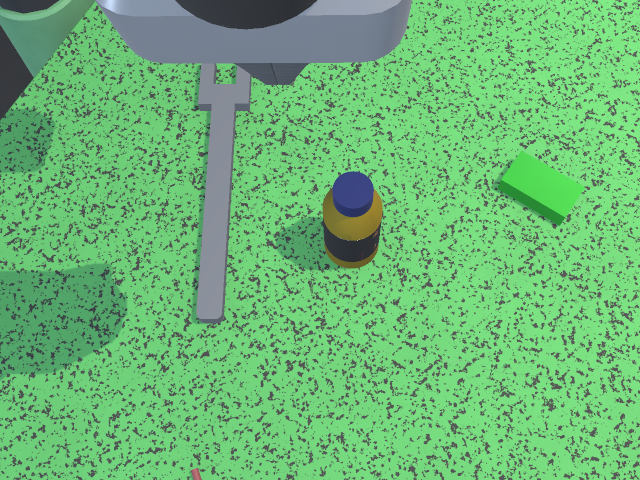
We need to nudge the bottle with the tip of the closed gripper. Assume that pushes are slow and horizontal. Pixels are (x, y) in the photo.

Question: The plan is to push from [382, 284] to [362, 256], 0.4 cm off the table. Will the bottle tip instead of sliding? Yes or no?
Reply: No
